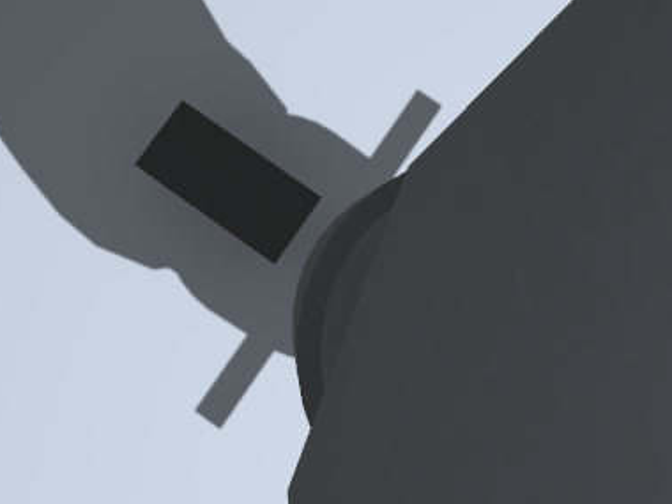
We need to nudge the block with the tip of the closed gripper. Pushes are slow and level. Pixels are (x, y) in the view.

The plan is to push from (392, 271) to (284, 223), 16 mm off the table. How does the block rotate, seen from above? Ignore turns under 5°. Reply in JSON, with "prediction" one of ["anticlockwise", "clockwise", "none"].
{"prediction": "none"}
